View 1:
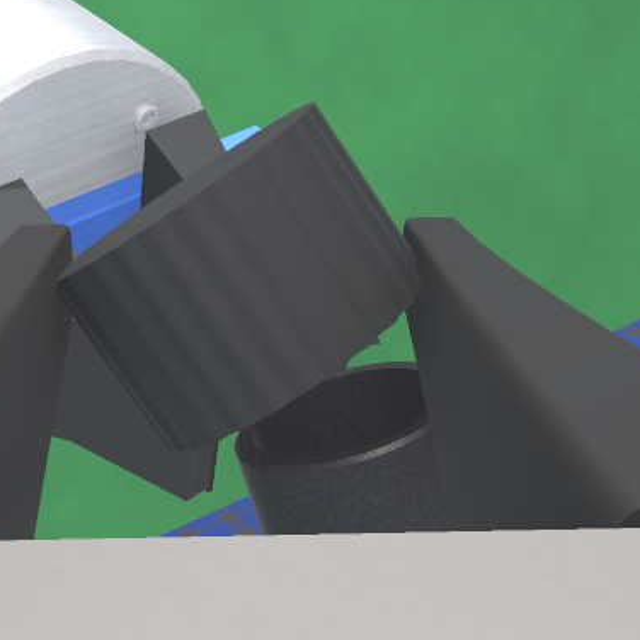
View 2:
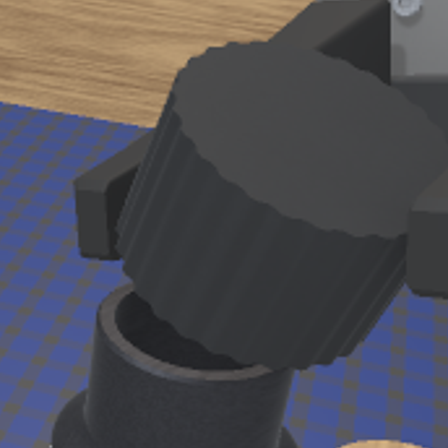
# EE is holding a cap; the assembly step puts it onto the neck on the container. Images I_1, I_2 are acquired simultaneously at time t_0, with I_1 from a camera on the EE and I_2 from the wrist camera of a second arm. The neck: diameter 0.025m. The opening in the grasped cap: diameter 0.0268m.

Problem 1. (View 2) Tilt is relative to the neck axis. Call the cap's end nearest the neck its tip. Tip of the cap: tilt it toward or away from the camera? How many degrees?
Toward, 13°
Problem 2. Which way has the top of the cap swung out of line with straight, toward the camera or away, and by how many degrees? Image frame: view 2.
Toward the camera, 13°
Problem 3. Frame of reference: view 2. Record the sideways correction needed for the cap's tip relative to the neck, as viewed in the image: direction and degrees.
Right, 13°
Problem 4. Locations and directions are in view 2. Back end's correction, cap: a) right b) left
b
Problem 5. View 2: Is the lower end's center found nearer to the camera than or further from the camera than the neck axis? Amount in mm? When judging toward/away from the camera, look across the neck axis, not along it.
1.4 mm further
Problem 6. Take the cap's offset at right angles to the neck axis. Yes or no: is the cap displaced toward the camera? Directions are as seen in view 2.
No
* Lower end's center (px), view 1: (294, 357)
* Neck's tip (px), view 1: (345, 410)
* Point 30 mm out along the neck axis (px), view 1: (264, 143)
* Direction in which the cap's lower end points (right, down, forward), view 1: [0.56, 0.82, 0.14]
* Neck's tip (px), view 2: (197, 323)
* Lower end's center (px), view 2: (245, 264)
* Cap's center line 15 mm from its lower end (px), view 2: (296, 170)
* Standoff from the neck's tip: 8.4 mm
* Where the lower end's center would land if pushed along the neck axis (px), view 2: (233, 324)
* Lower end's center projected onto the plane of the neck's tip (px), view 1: (317, 430)
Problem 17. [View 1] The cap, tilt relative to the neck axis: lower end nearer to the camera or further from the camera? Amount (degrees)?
7° nearer
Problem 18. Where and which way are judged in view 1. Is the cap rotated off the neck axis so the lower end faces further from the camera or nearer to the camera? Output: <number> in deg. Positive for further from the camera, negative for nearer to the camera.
-7
